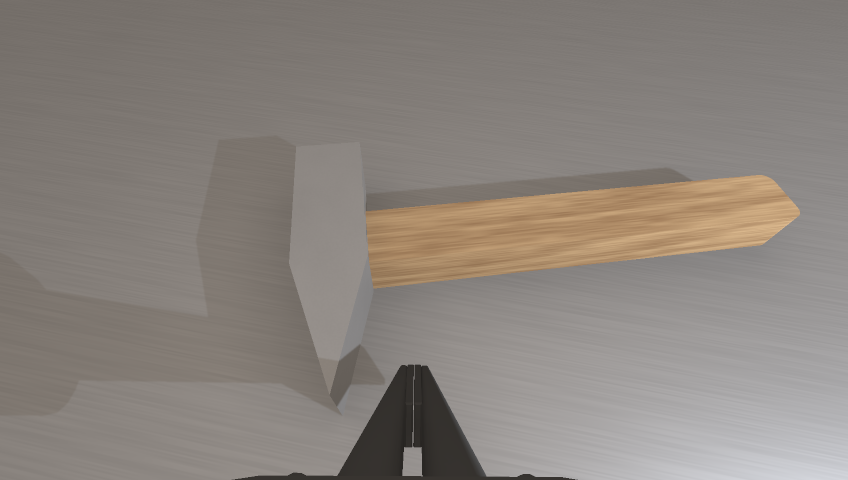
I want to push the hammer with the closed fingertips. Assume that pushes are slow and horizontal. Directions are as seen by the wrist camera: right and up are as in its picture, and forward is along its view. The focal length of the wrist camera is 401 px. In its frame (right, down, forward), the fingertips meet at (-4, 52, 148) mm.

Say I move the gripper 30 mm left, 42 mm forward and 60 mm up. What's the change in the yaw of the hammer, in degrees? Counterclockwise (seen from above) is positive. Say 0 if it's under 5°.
0

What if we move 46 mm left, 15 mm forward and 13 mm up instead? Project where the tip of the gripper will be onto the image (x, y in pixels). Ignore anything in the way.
(303, 336)
